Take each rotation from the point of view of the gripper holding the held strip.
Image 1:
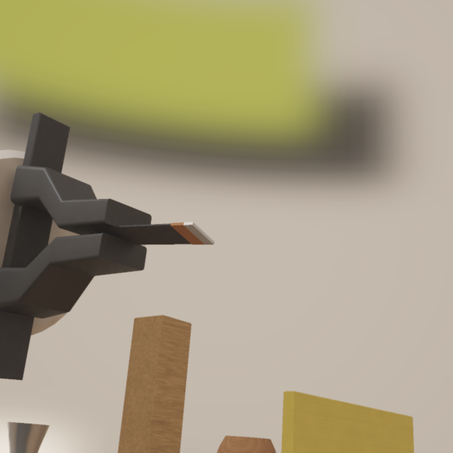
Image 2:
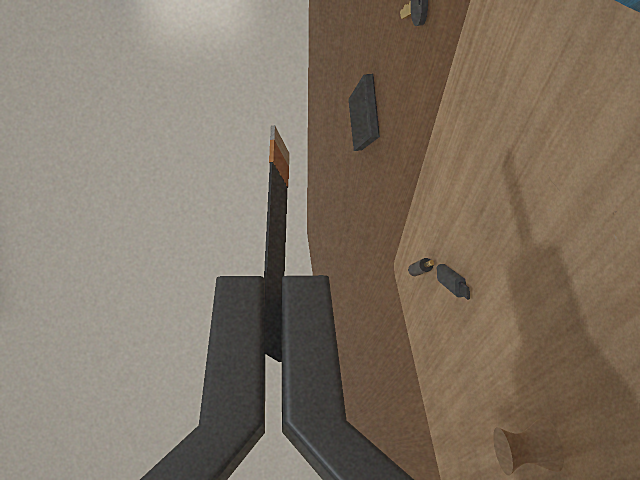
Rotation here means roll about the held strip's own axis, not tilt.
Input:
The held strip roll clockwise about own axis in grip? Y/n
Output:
No
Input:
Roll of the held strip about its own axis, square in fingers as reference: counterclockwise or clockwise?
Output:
Counterclockwise
